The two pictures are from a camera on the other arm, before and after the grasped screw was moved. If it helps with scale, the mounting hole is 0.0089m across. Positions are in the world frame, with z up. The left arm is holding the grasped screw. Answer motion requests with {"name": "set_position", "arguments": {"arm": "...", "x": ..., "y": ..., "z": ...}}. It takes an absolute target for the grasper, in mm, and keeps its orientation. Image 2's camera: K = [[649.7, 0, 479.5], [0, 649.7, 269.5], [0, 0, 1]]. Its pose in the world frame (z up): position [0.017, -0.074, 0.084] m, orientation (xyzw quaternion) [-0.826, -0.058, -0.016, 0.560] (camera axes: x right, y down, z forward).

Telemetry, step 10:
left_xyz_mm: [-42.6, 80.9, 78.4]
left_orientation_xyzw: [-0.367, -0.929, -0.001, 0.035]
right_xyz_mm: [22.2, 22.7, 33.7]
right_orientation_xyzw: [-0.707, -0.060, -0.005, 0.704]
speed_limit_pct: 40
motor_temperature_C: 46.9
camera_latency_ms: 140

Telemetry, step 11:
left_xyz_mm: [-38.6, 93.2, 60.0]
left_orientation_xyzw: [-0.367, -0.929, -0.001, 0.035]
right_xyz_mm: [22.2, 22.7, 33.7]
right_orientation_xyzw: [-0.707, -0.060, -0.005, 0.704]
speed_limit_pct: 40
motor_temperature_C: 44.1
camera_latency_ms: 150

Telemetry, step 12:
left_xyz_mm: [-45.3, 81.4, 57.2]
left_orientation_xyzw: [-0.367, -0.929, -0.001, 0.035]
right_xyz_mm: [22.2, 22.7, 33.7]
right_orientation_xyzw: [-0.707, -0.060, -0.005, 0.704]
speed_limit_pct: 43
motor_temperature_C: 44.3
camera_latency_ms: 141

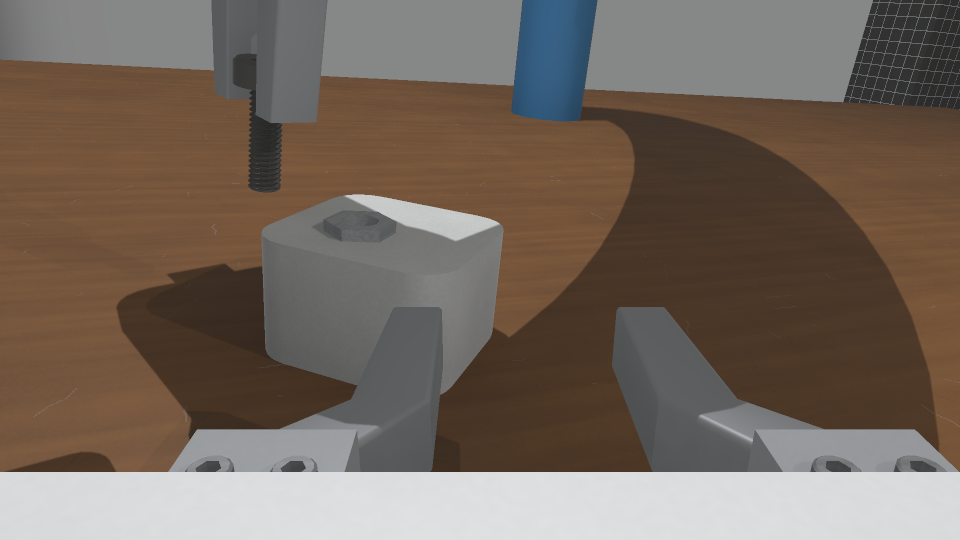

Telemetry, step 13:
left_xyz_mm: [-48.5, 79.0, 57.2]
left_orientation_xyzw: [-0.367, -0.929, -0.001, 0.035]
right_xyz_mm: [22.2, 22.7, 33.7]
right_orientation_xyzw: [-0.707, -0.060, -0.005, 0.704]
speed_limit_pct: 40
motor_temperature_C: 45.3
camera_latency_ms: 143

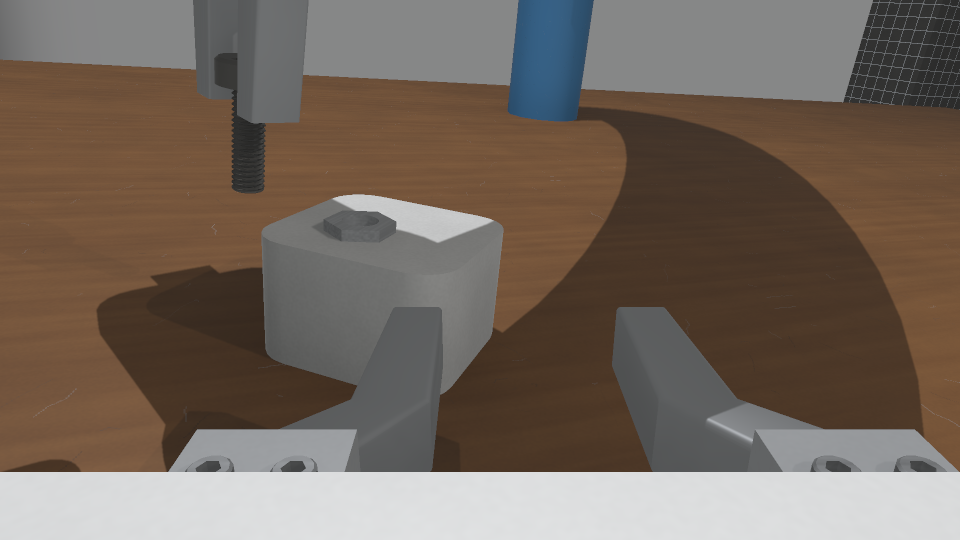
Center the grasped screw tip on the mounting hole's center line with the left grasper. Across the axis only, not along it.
{"name": "set_position", "arguments": {"arm": "left", "x": -18.2, "y": 72.8, "z": 57.2}}
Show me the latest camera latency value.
143 ms
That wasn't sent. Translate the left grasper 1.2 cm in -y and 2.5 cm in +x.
{"name": "set_position", "arguments": {"arm": "left", "x": -23.5, "y": 67.0, "z": 57.2}}
